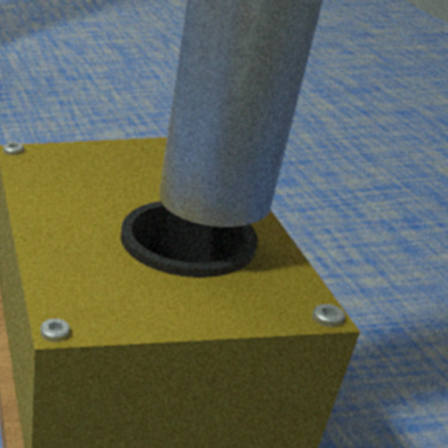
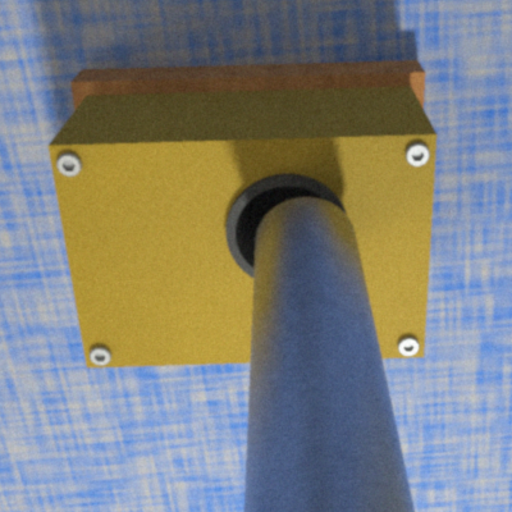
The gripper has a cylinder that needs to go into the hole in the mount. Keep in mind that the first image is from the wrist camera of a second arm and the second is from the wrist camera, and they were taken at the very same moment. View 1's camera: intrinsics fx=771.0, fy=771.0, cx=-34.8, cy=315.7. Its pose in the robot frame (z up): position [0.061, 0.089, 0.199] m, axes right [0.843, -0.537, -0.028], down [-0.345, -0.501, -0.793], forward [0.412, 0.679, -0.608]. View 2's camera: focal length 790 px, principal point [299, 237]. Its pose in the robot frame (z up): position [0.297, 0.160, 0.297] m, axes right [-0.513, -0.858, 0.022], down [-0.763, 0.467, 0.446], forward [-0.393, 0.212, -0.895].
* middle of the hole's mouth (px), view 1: [188, 232]
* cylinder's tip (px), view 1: [214, 198]
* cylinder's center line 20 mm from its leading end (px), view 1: [228, 126]
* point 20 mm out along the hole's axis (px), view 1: [199, 165]
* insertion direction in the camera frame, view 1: [0.03, 0.79, 0.61]
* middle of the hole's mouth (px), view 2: [287, 234]
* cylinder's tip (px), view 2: [305, 243]
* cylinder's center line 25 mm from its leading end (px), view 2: [309, 288]
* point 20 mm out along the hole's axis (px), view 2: [288, 266]
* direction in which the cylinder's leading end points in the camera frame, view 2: [-0.03, -0.44, 0.90]
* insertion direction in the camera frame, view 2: [-0.02, -0.45, 0.89]
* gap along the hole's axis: 13.1 mm
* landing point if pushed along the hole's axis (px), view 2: [304, 223]
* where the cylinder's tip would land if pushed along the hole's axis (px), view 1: [206, 241]
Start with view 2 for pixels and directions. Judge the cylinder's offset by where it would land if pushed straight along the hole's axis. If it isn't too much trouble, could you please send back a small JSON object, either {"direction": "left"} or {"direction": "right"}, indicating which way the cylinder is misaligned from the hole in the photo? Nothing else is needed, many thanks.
{"direction": "right"}
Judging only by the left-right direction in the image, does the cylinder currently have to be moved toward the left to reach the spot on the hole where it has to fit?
Yes
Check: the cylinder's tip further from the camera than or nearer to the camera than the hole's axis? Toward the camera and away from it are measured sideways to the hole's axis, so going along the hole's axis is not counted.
nearer
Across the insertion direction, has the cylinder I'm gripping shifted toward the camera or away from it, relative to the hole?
It has shifted toward the camera.
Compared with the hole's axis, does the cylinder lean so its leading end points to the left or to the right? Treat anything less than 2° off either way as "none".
none
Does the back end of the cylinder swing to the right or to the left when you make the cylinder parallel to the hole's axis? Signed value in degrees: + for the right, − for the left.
0
